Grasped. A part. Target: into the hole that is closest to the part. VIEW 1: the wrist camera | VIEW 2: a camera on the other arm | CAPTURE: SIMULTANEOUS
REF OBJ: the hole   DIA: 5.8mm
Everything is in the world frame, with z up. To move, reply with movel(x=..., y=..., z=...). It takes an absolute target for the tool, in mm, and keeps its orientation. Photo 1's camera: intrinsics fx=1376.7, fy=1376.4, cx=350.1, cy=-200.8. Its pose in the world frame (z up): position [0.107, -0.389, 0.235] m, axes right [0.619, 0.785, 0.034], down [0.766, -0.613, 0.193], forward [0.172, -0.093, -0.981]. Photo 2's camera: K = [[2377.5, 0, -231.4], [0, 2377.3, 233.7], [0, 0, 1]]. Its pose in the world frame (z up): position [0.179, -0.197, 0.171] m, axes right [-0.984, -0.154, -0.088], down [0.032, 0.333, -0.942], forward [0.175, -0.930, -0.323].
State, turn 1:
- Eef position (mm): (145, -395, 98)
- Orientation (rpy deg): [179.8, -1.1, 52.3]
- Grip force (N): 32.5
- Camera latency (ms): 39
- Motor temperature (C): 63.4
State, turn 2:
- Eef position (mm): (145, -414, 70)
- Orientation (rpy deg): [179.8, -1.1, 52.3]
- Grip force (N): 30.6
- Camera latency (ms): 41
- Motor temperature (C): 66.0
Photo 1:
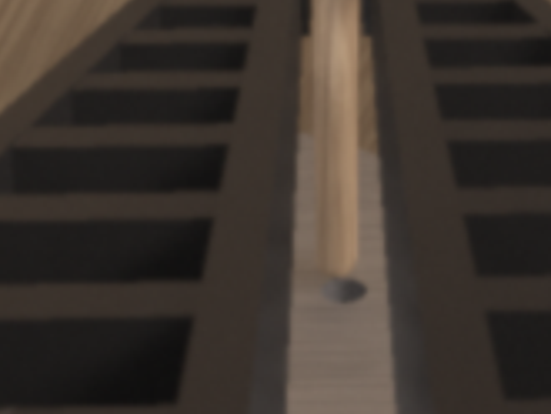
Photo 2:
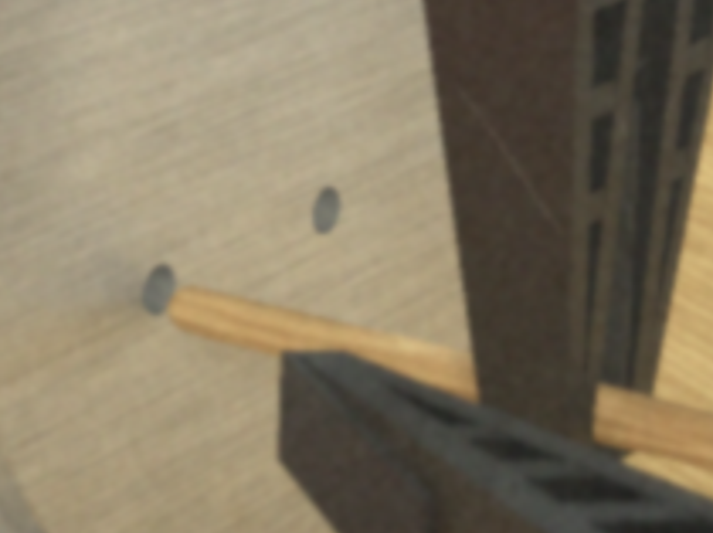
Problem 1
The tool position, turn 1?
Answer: (145, -395, 98)
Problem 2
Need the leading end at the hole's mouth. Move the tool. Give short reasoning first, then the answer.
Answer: Now at (145, -414, 70)
Move by (1, 0, 2)
x: 145 + 1 = 146
y: -414 + 0 = -414
z: 70 + 2 = 72
=> movel(x=146, y=-414, z=72)
